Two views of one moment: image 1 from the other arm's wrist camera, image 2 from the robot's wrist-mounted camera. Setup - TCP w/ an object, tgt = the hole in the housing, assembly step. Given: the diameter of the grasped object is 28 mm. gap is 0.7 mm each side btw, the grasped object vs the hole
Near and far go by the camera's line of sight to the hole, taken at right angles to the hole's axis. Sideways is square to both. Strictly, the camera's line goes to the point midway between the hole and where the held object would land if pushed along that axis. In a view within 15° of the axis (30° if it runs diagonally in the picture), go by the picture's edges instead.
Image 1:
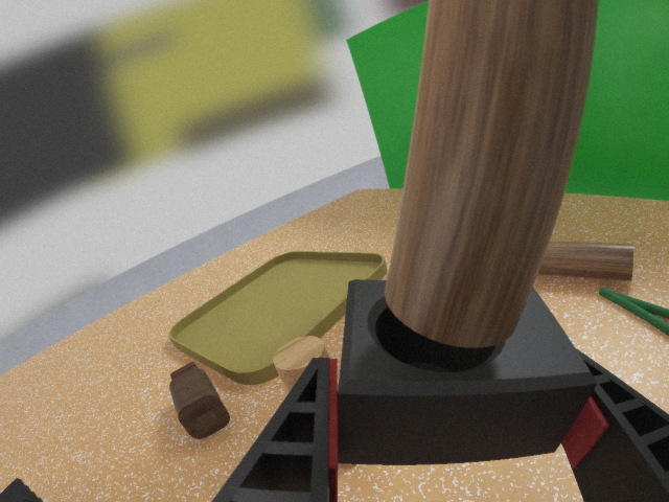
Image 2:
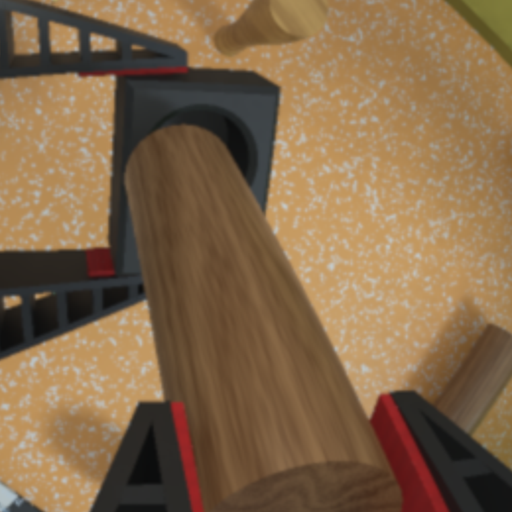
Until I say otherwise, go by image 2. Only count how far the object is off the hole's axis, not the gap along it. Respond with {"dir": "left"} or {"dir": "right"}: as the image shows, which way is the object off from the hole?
{"dir": "left"}
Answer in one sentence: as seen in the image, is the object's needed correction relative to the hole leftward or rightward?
Its needed correction is rightward.
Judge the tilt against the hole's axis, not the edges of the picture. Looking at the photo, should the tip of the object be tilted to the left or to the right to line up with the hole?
To the left.
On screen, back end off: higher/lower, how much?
Lower, 5°
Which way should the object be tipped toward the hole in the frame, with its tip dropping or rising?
dropping
